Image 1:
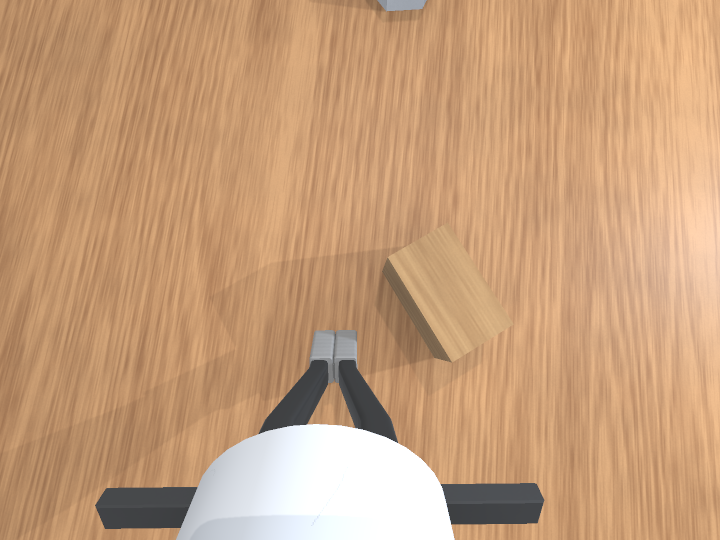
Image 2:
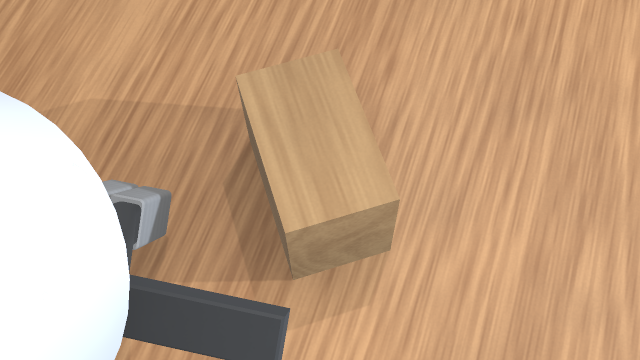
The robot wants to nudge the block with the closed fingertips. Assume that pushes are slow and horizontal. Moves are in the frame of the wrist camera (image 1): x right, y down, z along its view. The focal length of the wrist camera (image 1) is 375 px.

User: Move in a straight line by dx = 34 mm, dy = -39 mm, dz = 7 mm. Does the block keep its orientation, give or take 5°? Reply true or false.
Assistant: false
